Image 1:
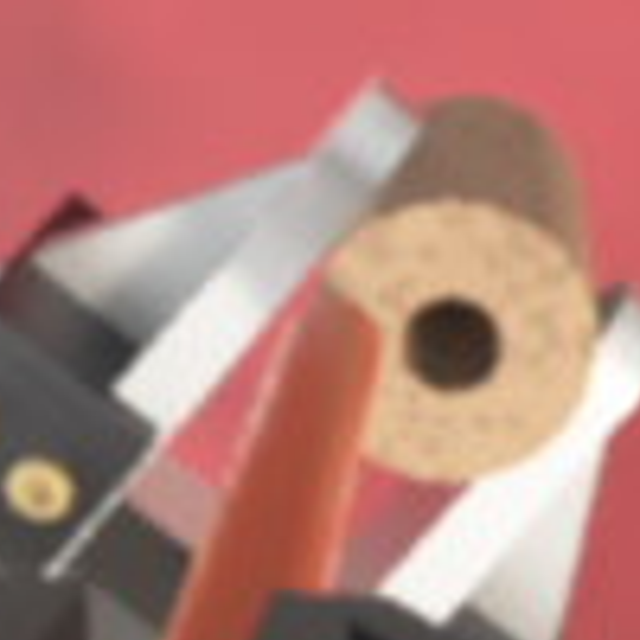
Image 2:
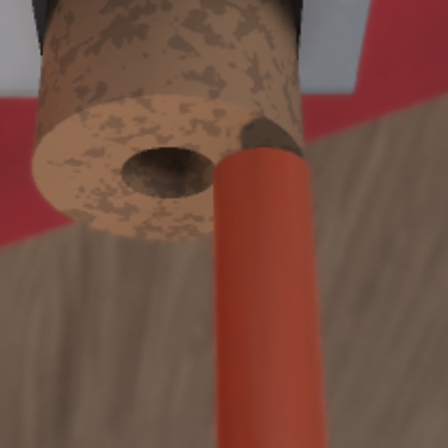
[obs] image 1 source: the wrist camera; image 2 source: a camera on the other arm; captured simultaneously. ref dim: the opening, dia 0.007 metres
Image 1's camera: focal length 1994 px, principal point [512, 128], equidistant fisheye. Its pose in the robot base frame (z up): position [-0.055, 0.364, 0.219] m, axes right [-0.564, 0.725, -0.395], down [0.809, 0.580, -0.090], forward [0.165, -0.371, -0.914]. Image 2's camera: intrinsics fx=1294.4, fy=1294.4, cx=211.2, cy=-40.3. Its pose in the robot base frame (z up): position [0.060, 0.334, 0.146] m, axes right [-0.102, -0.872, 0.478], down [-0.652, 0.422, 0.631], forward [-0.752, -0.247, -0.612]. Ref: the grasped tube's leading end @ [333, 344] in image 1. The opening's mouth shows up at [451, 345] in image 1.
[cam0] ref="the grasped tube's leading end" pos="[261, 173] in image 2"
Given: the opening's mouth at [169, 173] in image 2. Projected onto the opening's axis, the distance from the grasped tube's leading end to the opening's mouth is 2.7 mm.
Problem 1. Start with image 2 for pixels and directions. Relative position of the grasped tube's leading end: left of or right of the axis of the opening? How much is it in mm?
right, 6.5 mm
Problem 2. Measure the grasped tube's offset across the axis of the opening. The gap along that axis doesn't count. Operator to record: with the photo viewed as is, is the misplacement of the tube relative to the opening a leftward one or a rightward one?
Rightward
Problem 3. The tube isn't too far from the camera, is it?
No, it isn't.
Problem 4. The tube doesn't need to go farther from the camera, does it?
Yes, it does.
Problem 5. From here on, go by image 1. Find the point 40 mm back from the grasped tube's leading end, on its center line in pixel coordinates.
[255, 599]
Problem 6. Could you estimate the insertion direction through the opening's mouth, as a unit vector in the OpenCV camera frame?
[0.01, -0.20, 0.98]
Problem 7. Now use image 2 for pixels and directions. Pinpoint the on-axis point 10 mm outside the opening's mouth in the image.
[167, 302]
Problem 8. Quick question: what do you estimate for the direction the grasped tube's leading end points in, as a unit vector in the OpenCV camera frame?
[-0.01, -0.75, 0.66]
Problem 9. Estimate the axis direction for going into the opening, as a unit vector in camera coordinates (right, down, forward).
[-0.01, -0.75, 0.66]
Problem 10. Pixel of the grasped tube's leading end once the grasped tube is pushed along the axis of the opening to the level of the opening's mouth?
[259, 139]
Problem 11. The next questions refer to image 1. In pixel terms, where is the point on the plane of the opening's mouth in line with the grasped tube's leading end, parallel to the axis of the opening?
[337, 332]
